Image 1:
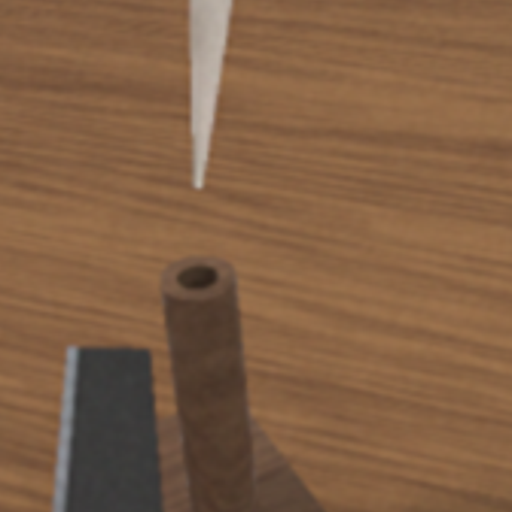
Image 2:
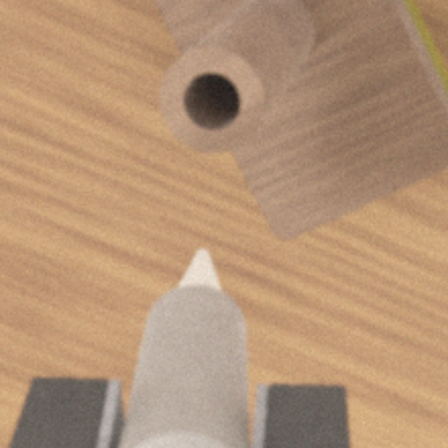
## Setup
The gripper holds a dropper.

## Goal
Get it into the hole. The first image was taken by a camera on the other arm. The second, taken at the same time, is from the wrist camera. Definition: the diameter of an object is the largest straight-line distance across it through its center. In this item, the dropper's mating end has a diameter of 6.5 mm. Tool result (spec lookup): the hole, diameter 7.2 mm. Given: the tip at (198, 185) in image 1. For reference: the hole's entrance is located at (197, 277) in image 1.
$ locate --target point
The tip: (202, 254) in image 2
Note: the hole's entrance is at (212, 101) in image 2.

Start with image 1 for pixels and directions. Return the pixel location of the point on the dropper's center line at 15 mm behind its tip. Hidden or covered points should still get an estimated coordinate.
(204, 95)

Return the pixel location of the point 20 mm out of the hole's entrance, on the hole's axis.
(186, 177)

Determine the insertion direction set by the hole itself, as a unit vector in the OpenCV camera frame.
[0.10, 0.79, 0.61]

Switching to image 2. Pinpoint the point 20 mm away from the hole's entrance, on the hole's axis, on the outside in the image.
(183, 133)

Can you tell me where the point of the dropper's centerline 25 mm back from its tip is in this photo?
(198, 307)

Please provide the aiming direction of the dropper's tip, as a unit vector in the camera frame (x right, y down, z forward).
[-0.08, -0.27, 0.96]

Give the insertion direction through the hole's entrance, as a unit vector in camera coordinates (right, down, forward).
[0.07, -0.34, 0.94]

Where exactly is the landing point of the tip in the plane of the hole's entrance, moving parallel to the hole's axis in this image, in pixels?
(237, 199)

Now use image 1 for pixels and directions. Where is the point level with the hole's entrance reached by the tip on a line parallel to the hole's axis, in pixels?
(212, 320)

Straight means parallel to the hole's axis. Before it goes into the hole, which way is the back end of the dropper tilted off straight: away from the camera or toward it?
The back end is tilted 3° away from the camera.

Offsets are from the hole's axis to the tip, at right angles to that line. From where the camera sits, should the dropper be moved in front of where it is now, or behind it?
behind

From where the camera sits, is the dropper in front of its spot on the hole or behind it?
in front

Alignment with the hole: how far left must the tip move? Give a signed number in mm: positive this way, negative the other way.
2

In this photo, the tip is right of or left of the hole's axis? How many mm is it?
right, 2 mm
